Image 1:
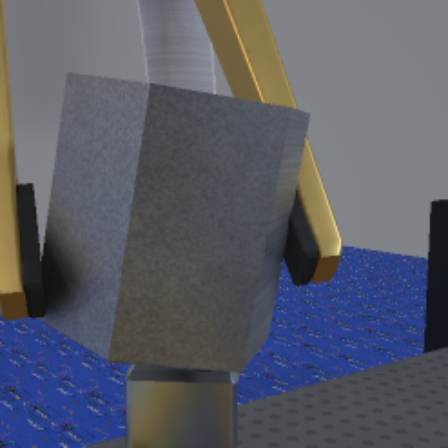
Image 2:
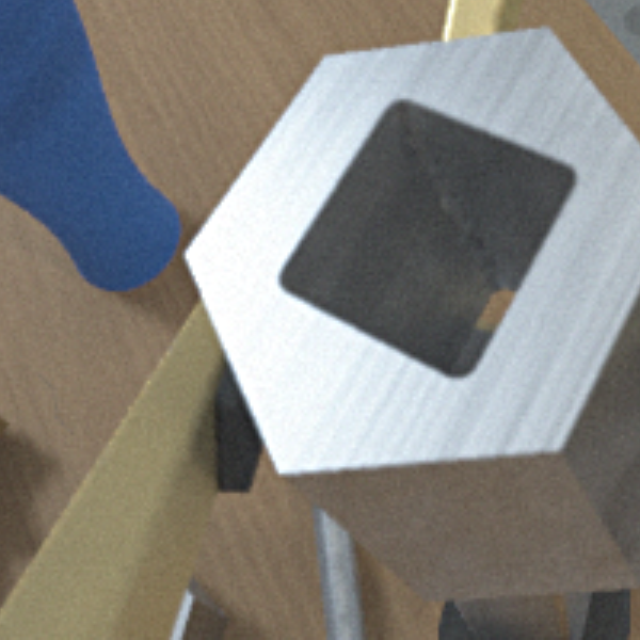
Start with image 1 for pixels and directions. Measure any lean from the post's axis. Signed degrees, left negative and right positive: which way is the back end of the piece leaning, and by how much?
+9°

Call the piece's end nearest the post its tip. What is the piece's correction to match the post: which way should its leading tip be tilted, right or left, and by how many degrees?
Right, 9 degrees

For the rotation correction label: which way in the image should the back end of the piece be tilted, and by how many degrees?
Left, 9°

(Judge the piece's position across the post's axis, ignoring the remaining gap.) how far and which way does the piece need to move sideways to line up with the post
3.5 mm right

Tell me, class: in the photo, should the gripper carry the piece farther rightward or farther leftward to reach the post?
It should carry it farther rightward.
